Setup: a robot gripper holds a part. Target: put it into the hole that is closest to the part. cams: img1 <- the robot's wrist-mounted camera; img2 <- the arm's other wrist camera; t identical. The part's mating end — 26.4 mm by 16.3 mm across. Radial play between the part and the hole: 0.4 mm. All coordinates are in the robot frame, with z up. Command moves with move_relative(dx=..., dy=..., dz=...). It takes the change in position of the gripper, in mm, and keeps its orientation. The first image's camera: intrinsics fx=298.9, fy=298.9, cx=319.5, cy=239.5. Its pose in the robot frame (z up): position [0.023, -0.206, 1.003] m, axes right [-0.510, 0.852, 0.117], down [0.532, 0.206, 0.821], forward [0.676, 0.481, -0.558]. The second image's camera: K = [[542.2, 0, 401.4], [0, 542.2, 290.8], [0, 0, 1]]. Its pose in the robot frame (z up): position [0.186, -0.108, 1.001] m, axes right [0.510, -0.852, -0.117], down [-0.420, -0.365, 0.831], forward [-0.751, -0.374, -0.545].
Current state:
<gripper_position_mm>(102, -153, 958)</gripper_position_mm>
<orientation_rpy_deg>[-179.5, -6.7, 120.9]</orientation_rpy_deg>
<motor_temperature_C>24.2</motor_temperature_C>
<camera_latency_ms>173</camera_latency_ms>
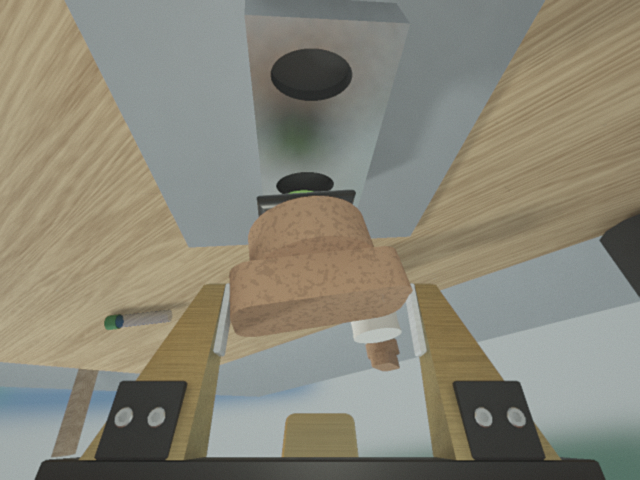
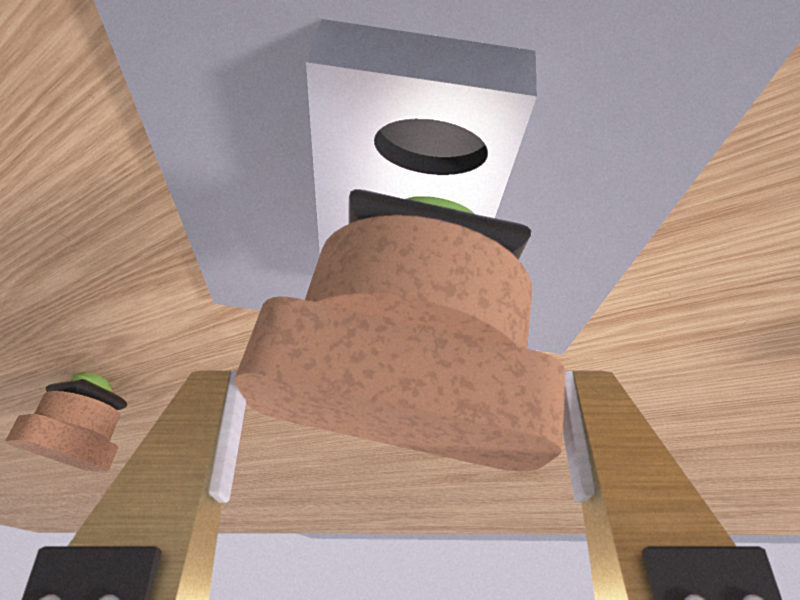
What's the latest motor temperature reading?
24.2 C

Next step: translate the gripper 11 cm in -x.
move_relative(dx=-110, dy=0, dz=0)

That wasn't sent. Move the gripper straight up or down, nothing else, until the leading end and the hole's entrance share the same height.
move_relative(dx=0, dy=0, dz=-15)
